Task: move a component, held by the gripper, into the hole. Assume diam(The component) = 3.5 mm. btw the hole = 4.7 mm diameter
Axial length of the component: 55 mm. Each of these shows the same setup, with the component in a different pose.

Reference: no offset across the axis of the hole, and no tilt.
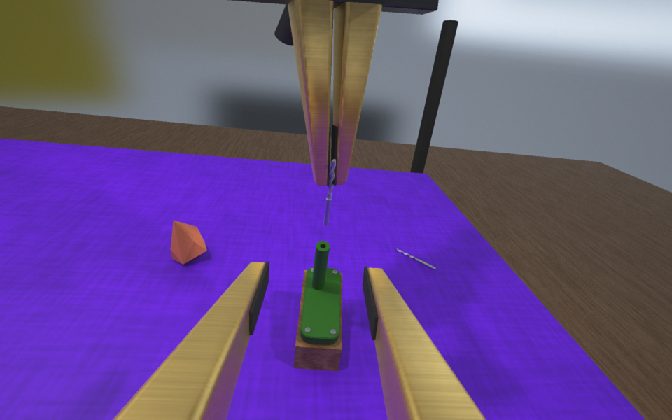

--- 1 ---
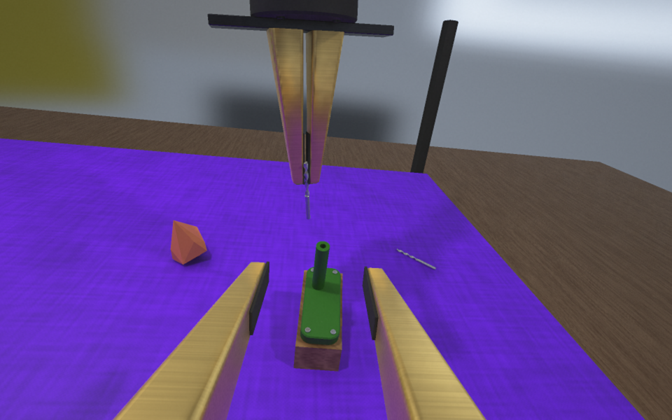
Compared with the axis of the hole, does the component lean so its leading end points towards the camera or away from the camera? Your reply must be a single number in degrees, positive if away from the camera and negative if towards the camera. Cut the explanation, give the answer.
+1
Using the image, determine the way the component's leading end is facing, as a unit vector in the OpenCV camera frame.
[-0.02, 0.74, 0.67]

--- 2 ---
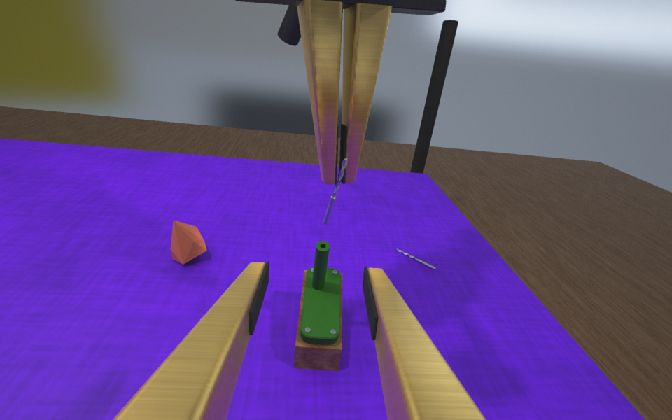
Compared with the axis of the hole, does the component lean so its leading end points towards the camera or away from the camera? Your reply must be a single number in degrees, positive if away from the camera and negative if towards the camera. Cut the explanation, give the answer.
-3
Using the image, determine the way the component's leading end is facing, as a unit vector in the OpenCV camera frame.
[-0.26, 0.75, 0.60]

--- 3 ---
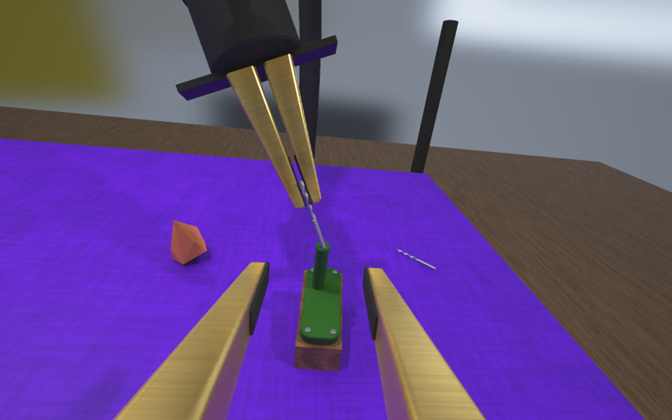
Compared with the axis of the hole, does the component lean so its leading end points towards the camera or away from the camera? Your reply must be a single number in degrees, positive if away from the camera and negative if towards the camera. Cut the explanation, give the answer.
-19
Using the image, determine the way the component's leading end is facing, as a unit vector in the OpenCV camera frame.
[0.29, 0.89, 0.34]

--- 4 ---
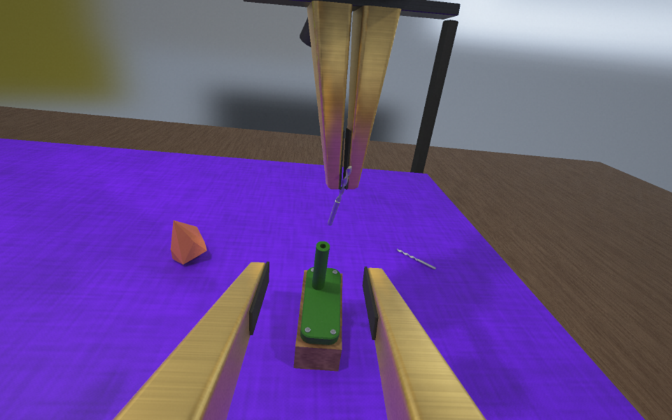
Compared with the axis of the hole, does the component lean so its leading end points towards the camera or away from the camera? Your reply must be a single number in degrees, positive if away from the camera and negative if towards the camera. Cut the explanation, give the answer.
+6
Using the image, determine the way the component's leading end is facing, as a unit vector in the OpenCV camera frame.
[-0.24, 0.66, 0.71]
